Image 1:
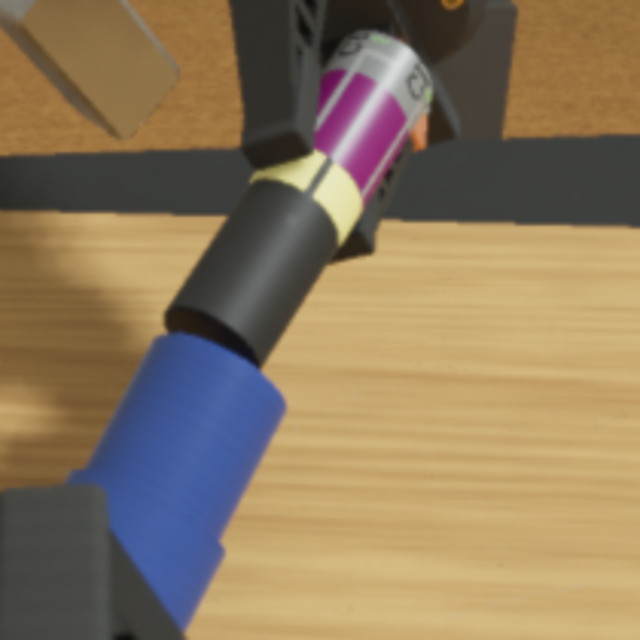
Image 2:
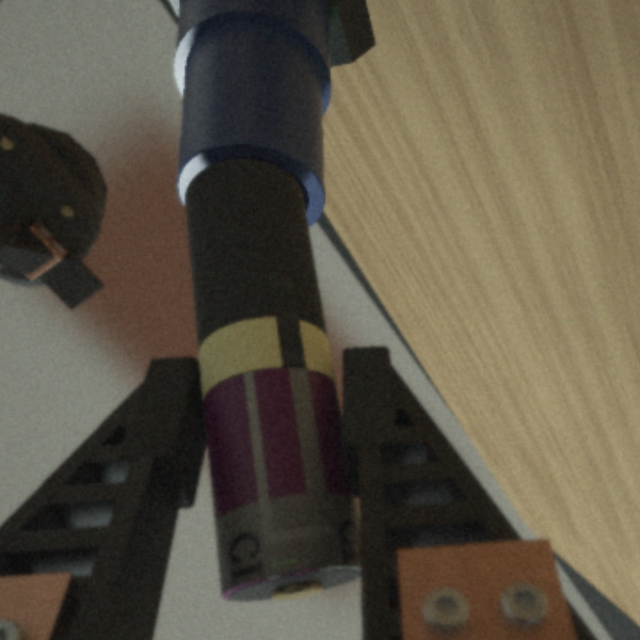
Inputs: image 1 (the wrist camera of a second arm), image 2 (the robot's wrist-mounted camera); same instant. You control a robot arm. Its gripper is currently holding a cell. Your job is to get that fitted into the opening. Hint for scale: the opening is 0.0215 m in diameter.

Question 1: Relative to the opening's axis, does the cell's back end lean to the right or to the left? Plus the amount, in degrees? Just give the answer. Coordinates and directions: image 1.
Right, 5 degrees

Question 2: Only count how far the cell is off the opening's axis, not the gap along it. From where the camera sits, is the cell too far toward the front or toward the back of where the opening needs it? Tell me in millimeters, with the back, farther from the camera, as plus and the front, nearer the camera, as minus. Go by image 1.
+3.6 mm

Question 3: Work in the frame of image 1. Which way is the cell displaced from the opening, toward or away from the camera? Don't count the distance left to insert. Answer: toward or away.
away

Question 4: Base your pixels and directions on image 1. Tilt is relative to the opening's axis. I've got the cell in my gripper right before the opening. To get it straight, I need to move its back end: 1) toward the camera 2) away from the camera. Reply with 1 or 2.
1

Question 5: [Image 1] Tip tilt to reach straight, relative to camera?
6° away from the camera.
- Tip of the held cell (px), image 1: (209, 345)
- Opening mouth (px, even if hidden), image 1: (220, 375)
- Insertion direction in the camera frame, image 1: [-0.45, 0.88, -0.16]
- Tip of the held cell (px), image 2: (245, 201)
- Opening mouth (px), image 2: (253, 198)
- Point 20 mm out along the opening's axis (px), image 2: (251, 286)
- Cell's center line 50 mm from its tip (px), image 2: (279, 456)
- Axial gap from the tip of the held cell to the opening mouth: 5.4 mm
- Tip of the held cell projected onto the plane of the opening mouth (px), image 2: (245, 177)
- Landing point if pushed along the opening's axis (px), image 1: (196, 370)

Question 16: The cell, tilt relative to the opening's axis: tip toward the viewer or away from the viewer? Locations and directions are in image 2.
Away
